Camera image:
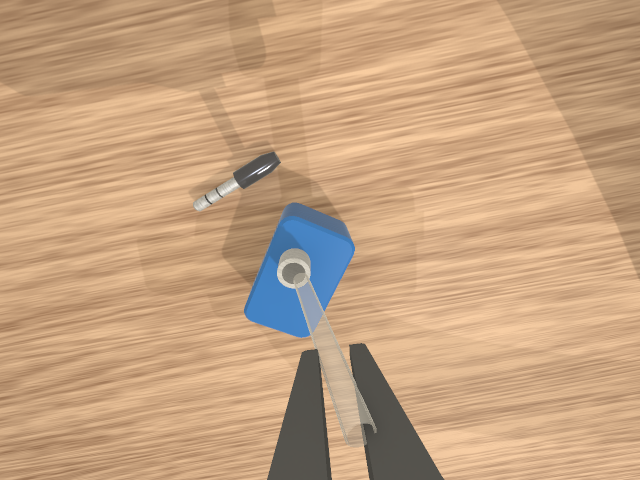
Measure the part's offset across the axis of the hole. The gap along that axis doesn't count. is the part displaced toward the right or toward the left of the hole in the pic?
toward the right
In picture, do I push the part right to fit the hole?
No
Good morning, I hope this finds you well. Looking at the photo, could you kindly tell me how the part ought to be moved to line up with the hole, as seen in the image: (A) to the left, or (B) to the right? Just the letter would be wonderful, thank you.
A
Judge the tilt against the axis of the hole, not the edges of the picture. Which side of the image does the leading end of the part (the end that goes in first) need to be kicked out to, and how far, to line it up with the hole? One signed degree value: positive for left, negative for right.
-11°
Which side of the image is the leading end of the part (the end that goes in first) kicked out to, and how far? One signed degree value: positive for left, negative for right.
11°
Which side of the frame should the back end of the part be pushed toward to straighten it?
Left
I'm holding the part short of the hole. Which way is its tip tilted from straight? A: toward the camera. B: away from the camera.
B
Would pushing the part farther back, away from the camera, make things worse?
No
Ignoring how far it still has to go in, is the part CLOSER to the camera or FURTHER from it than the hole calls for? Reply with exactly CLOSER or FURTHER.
CLOSER
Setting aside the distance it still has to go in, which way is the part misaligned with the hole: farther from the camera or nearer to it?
Nearer
